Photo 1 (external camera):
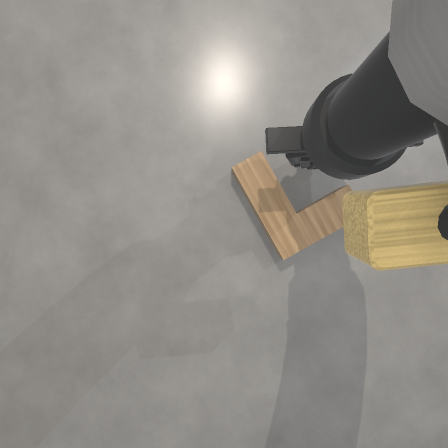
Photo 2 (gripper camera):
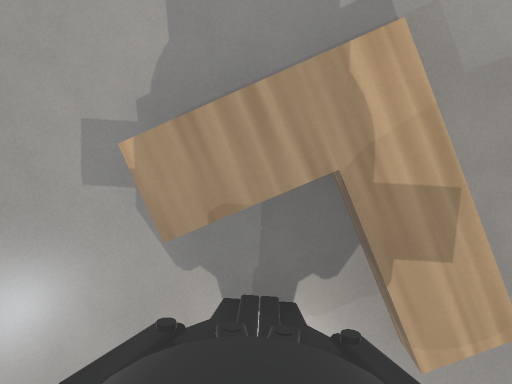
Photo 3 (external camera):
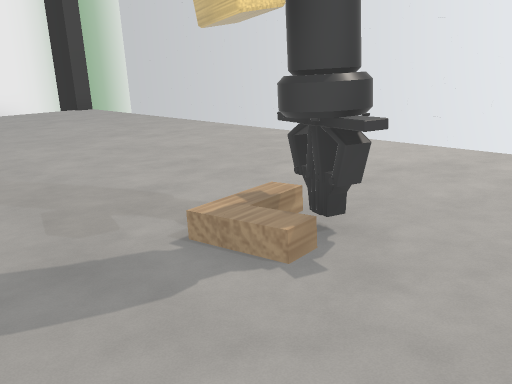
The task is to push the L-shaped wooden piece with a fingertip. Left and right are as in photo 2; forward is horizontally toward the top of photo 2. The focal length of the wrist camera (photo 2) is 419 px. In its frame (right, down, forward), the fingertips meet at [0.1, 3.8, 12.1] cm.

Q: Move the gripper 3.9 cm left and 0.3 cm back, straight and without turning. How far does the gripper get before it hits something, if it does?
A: All the way
